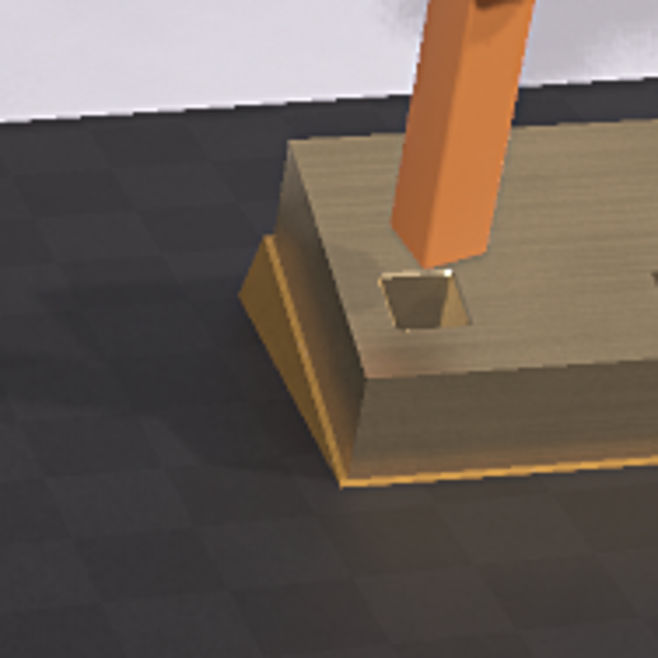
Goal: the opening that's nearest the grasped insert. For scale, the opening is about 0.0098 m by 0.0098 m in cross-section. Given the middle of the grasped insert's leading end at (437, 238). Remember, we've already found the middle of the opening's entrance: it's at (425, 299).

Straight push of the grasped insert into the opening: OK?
No. Roll the grasped insert 15° clockwise, as seen from its tail end. Then guide it straight in.
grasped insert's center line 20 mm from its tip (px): (458, 122)
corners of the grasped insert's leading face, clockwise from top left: (387, 223), (451, 206), (487, 253), (423, 272)
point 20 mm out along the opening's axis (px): (447, 186)
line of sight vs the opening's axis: 47°
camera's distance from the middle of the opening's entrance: 47.7 cm
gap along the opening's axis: 10.9 mm
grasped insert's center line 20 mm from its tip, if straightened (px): (460, 122)
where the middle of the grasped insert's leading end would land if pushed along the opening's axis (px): (425, 299)
